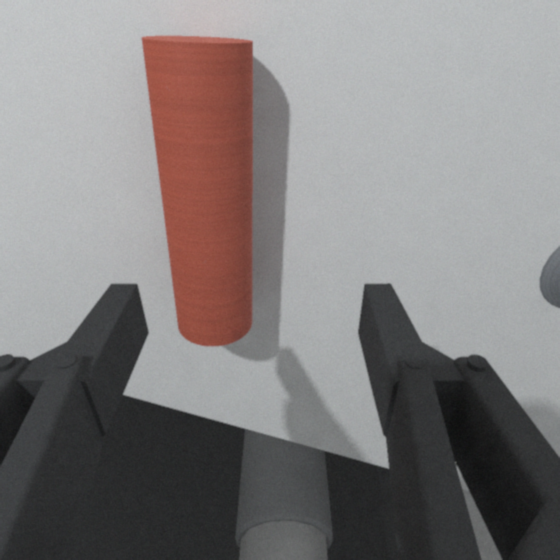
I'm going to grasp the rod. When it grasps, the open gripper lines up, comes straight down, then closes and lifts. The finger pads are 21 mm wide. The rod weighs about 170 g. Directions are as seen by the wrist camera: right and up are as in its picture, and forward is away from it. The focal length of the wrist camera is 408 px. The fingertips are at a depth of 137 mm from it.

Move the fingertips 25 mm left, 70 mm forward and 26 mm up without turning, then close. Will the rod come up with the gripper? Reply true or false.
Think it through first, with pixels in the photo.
Open fingertips: (140, 249) and (283, 248)
Their height above the table: 20 mm
Way in: clear.
The fingers overlap it by 22 mm from their tips.
Width at the pads: 42 mm
Once gripped, the pads press on it head-on.
Weight: about 170 g
Center of mass: (208, 207), 23 mm horizontally from the middle of where it's gripped
The pads can hold that.
Answer: true
